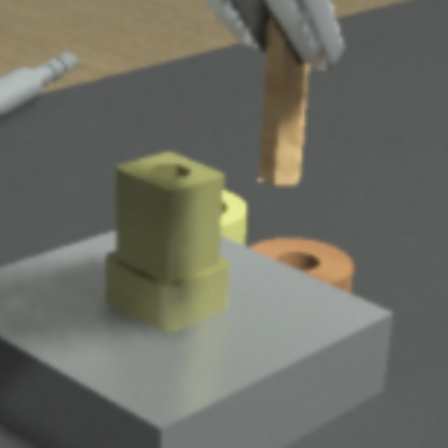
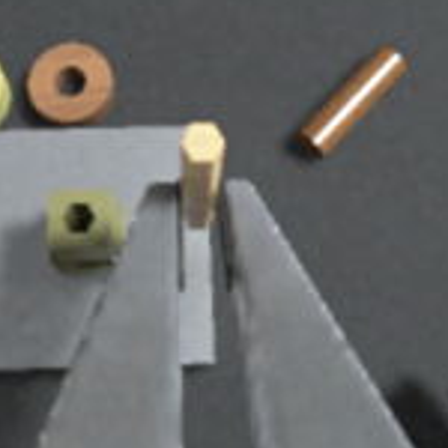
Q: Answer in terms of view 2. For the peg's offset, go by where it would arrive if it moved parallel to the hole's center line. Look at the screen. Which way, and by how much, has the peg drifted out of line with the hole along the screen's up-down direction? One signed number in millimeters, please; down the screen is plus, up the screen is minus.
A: +1 mm
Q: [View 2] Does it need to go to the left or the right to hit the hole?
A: left
